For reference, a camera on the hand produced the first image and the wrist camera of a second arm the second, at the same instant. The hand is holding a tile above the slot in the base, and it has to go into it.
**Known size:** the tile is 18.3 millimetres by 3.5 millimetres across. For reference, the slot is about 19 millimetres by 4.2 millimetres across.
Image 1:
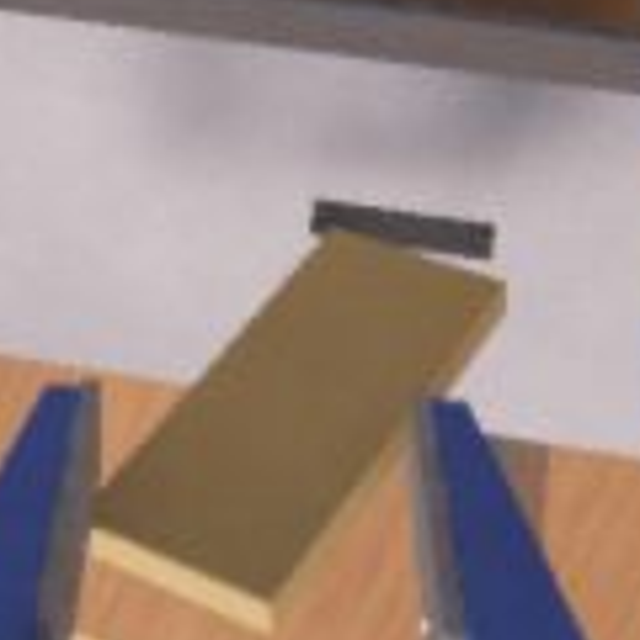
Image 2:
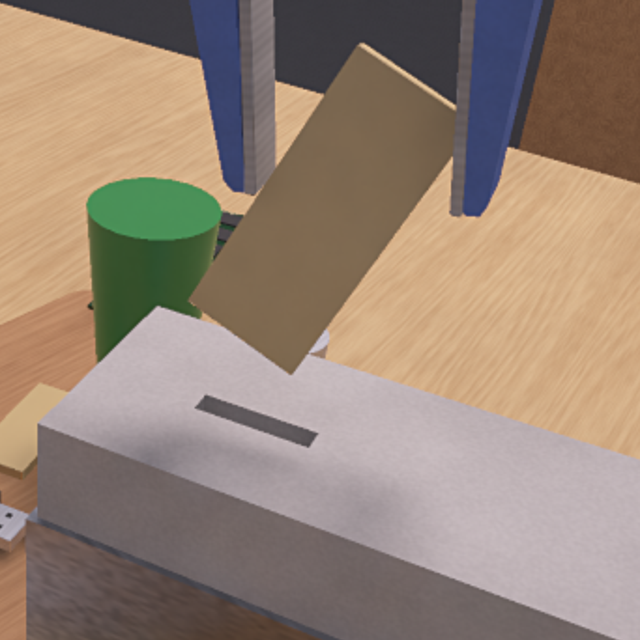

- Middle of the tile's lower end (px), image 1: x=418, y=266
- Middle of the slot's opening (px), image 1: x=401, y=229
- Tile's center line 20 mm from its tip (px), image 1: x=313, y=397
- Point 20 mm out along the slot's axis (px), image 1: x=385, y=311
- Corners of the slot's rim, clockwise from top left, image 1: x=312, y=197, x=496, y=224, x=491, y=261, x=308, y=234
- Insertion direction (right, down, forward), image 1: [0.19, -0.23, 0.96]
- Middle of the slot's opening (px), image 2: x=255, y=420
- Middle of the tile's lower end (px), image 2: x=241, y=335
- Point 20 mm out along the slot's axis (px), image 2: x=270, y=310
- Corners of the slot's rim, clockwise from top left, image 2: x=205, y=394, x=318, y=433, x=308, y=448, x=194, y=408
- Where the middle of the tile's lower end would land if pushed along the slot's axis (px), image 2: x=231, y=427
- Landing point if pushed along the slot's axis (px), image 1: x=429, y=201
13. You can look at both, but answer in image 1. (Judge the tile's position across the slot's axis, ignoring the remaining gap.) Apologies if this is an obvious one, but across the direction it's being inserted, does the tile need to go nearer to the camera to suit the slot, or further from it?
further
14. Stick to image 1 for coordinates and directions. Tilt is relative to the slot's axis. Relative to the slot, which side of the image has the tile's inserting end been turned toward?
Right
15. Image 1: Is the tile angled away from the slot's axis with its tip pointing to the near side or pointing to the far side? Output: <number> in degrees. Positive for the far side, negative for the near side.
-20
